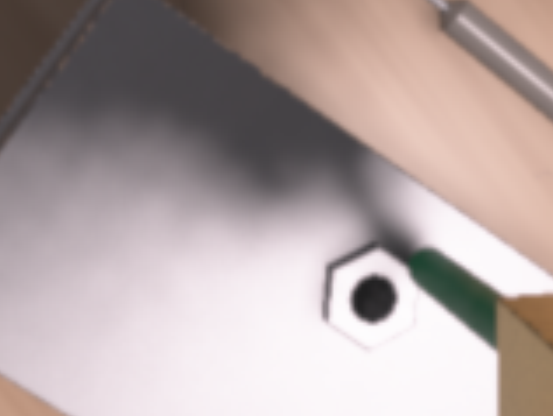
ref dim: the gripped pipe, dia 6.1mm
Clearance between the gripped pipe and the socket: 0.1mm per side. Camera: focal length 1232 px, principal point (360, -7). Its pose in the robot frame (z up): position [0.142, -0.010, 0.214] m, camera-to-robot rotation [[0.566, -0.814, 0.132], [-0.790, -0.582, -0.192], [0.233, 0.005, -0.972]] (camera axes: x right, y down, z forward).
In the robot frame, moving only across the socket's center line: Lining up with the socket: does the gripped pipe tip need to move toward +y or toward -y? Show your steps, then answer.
Move to the right ≈ -7.7 mm, along [0.58, -0.81, 0.00]
Move toward the bottom of the picture ≈ 3.9 mm, along [-0.81, -0.58, 0.00]
y: -7.7 × -0.81 + 3.9 × -0.58 = 4.0 mm
Answer: +y

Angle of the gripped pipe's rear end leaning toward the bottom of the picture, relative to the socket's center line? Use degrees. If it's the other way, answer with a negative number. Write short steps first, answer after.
Tip at (428, 268)
20 mm back along its center line: (478, 305)
If it were straight, that would be at (475, 304)
The difference has a component of 1.7 px toward the bottom of the picture
At about 8.13 px/mm, that's 1.7 / 8.13 = 0.2 mm
Its rear end leans asin(0.2 / 20) = 1° that way, so its tip points toward the top of the picture
Answer: 1

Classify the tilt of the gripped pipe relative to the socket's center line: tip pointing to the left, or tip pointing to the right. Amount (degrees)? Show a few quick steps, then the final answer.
Tip at (428, 268)
20 mm back along its center line: (478, 305)
If it were straight, that would be at (475, 304)
The difference has a component of 2.9 px to the right
At about 7.76 px/mm, that's 2.9 / 7.76 = 0.4 mm
Its rear end leans asin(0.4 / 20) = 1° that way, so its tip points to the left
Answer: 1° left

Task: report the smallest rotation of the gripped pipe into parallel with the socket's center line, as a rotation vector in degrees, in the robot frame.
[-1, 0, 0]

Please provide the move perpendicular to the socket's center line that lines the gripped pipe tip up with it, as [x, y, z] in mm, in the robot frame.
[-7.7, 4.0, 0.0]

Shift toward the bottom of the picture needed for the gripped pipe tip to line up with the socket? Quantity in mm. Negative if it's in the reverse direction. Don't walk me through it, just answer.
3.9

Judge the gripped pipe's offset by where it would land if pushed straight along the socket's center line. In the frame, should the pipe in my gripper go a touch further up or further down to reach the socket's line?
down

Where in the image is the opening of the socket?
(373, 299)

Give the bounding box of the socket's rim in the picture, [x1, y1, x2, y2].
[351, 276, 396, 321]

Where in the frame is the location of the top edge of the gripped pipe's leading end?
(428, 246)

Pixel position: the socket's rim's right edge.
(396, 297)

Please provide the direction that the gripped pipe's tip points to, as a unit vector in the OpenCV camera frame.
[-0.25, -0.02, 0.97]

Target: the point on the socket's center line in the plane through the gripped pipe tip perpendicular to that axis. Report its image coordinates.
(374, 299)

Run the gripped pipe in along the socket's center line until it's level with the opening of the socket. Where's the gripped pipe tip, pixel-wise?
(427, 267)
